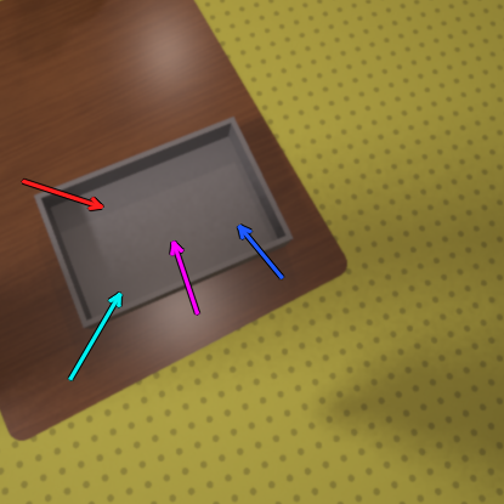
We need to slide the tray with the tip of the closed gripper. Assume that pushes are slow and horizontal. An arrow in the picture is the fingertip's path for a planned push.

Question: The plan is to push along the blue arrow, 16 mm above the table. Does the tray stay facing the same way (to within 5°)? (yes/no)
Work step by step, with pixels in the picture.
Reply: The push goes from [281, 277] to [240, 227].
In the picture, it goes mostly up.
The center of mass is at [163, 223].
The push's line passes right of the center of mass.
Pushing up, right of the center of mass, turns it counterclockwise.
Answer: no
